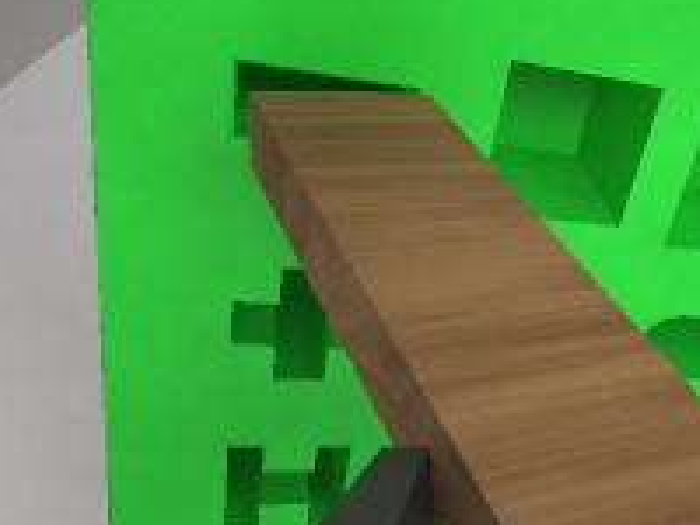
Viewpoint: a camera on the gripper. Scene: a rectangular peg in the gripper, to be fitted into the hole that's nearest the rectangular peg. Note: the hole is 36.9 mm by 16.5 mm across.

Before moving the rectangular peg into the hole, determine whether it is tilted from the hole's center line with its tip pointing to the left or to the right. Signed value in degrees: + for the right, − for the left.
-12
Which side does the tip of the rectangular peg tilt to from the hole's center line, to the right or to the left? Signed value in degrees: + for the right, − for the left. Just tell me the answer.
-12
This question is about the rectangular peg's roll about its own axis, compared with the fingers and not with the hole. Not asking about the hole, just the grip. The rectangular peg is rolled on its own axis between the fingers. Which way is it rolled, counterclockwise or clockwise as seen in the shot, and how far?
Clockwise, 14°
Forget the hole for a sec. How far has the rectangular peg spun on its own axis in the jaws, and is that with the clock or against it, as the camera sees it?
14 degrees with the clock
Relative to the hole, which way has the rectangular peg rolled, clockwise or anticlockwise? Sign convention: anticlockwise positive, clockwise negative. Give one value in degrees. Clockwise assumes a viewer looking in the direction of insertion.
4
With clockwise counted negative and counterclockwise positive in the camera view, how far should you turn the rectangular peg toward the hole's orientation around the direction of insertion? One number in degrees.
-4°
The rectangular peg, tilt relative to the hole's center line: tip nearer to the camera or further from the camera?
nearer
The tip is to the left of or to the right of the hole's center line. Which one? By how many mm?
2.3 mm right
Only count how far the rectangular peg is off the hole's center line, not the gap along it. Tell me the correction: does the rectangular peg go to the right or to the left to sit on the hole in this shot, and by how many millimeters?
To the left, 2.3 millimeters
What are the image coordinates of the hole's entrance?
[327, 114]
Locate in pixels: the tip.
[340, 126]
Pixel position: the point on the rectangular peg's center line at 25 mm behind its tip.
[379, 182]
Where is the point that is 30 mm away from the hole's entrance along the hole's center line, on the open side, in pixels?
[336, 177]
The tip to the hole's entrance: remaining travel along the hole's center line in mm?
8.2 mm
